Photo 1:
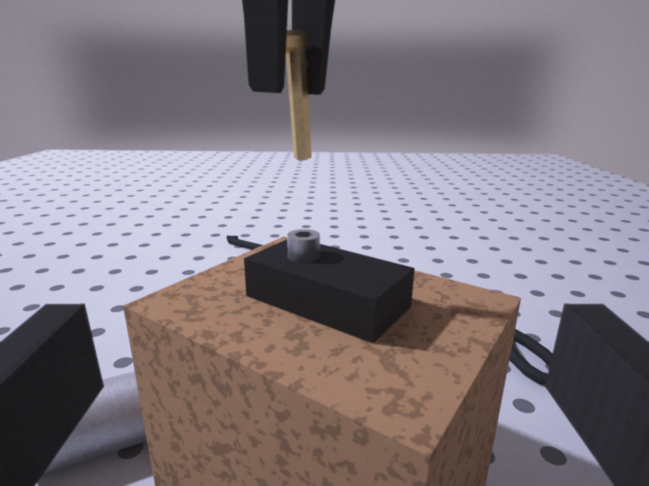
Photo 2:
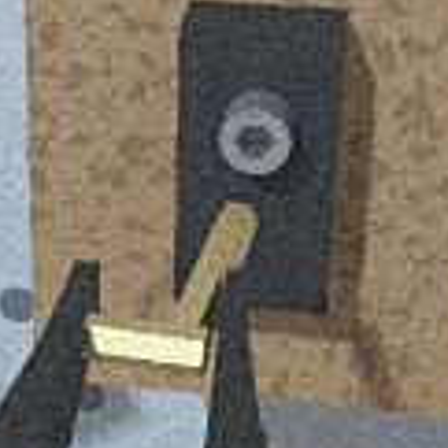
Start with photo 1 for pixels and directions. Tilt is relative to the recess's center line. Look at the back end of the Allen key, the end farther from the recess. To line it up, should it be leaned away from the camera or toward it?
Away

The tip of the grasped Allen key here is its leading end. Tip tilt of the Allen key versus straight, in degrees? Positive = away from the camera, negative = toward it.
+5°

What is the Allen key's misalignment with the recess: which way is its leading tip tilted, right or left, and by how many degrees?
Right, 3 degrees
